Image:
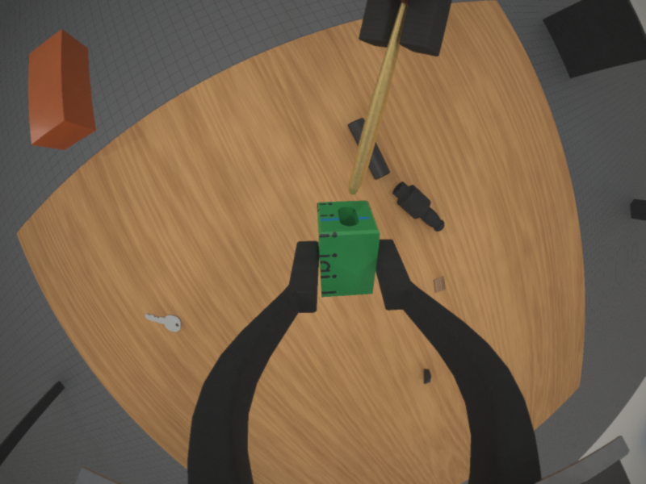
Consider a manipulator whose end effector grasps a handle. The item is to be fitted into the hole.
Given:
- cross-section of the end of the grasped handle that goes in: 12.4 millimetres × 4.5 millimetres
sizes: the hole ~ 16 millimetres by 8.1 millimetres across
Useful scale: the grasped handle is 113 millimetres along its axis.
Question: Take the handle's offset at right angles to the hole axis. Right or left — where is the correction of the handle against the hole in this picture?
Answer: Left
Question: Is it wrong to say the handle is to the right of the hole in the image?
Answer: No
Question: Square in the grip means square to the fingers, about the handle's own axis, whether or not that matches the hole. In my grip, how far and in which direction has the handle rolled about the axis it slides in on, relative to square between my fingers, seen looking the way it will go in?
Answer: 26° counterclockwise
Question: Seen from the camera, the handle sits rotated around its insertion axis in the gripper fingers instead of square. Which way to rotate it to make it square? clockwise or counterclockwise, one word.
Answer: clockwise
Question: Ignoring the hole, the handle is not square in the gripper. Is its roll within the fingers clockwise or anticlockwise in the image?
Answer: Anticlockwise
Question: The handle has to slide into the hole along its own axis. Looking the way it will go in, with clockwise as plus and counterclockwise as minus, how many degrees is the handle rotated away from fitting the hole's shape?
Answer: +24°
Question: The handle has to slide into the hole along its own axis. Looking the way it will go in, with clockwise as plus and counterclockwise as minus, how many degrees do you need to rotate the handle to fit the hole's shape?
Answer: -24°
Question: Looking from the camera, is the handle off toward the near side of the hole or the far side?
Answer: Near side
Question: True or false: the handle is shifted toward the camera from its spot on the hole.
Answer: True
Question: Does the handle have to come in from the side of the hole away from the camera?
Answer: No
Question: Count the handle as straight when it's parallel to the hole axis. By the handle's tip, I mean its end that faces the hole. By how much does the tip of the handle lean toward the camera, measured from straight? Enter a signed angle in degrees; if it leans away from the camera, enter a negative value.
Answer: -2°
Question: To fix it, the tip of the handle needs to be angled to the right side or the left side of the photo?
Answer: It needs to be angled to the right side.
